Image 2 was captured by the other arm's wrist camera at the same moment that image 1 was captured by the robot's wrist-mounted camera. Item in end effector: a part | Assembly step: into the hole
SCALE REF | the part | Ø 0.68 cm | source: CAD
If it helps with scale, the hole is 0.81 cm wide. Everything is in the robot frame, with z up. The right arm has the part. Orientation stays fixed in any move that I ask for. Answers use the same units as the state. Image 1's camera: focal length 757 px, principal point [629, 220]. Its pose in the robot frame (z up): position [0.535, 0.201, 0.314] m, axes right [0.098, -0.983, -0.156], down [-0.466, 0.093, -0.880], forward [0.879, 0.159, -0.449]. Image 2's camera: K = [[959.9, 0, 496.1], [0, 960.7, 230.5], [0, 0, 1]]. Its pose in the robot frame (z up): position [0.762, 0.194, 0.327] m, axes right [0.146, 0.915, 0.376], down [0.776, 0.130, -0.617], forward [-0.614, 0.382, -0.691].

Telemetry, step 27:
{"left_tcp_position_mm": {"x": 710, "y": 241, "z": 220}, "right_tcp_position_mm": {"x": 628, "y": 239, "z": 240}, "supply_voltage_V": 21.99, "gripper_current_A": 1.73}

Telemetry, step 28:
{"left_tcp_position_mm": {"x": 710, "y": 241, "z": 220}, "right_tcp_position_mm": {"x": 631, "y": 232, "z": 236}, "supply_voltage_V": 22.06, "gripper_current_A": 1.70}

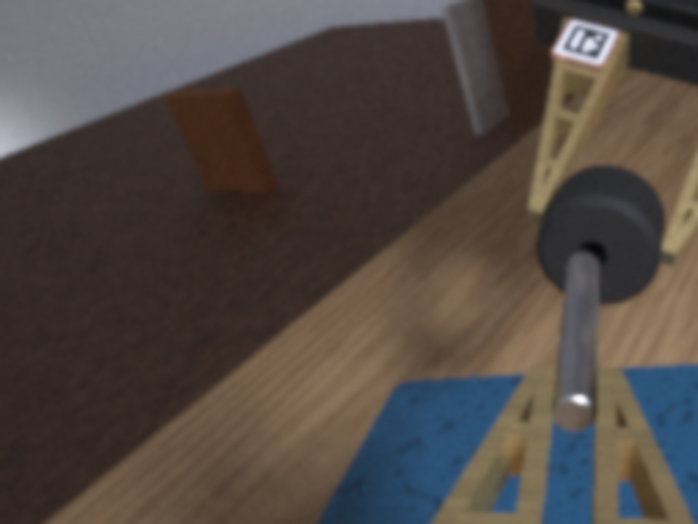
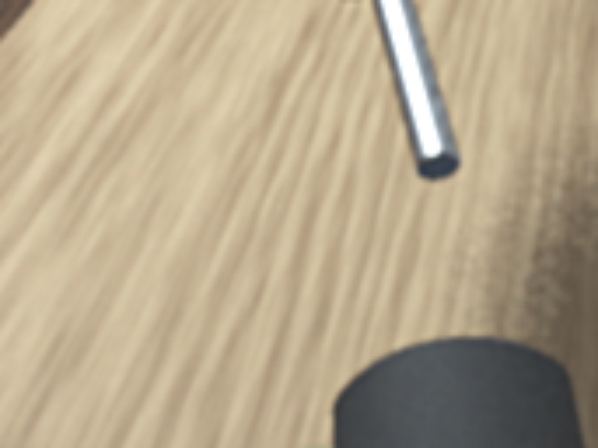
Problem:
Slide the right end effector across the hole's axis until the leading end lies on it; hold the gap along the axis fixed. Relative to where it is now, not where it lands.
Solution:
{"x": 0, "y": 4, "z": -12}
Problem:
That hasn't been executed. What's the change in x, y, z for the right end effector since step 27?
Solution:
{"x": 3, "y": -7, "z": -4}
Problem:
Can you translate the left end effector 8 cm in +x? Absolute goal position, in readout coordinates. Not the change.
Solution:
{"x": 790, "y": 241, "z": 220}
